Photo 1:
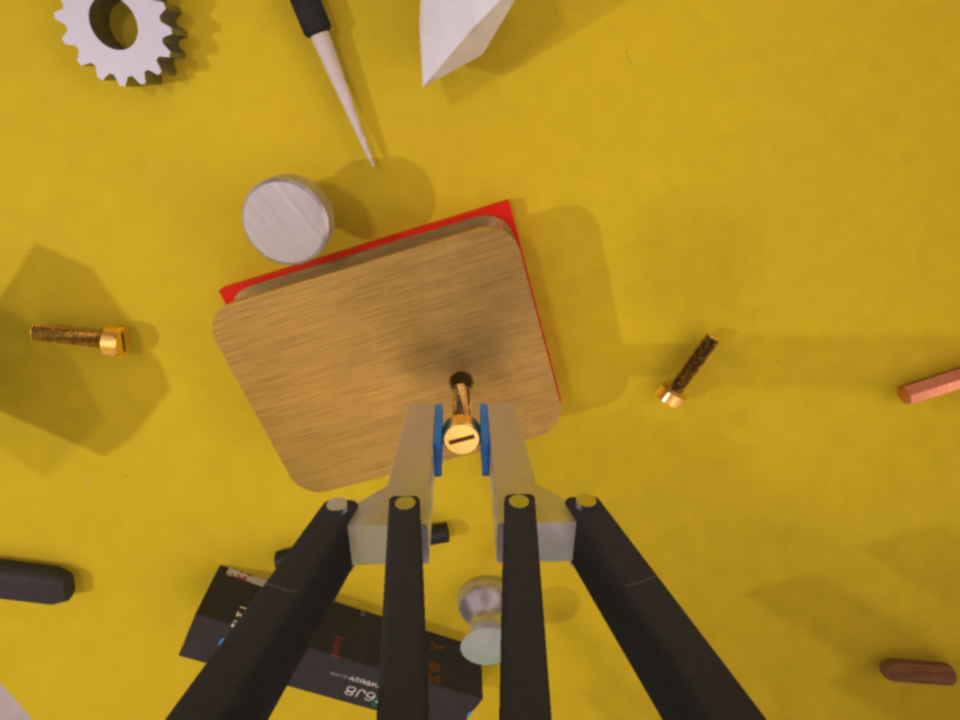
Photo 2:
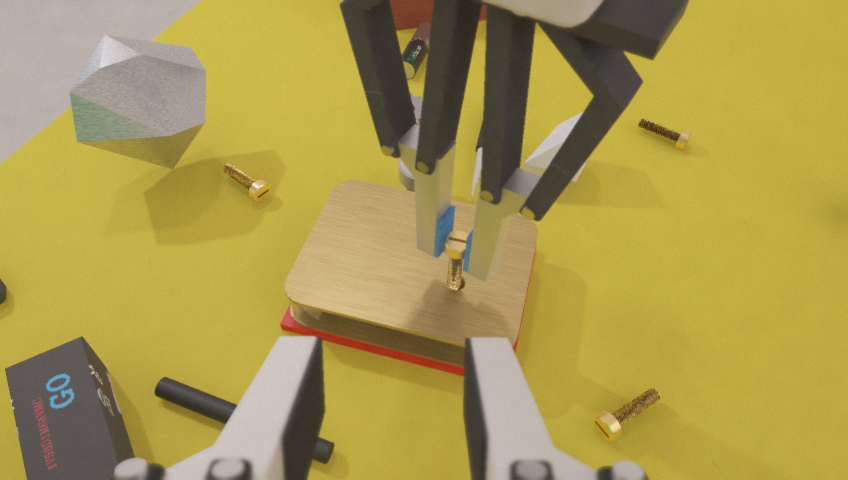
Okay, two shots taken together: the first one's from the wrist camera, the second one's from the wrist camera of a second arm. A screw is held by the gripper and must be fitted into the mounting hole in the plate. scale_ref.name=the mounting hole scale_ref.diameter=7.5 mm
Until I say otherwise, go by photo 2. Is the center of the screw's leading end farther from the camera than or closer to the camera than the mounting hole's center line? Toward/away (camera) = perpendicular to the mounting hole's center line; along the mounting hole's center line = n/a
closer
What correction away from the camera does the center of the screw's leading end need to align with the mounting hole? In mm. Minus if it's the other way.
2
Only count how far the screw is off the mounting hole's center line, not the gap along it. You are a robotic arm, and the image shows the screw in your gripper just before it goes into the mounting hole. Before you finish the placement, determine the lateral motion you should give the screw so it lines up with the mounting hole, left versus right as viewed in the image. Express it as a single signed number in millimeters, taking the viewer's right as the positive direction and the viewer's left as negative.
+1 mm
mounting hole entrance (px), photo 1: (461, 381)
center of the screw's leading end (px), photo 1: (461, 390)
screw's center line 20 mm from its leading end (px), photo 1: (461, 421)
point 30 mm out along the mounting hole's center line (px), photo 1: (461, 429)
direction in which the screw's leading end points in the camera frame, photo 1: [-0.03, -0.44, 0.90]
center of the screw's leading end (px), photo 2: (453, 284)
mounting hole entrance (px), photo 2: (456, 282)
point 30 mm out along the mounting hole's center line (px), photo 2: (461, 237)
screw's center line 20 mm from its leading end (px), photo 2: (456, 256)
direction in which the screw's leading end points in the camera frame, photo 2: [-0.02, 0.64, 0.77]
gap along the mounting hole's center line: 1 mm
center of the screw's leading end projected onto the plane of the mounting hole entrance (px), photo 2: (453, 286)
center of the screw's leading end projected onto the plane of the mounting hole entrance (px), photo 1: (461, 388)
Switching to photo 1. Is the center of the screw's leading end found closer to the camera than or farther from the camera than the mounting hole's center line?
farther
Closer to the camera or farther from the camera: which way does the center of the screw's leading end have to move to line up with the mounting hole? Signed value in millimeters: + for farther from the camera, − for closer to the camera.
-3
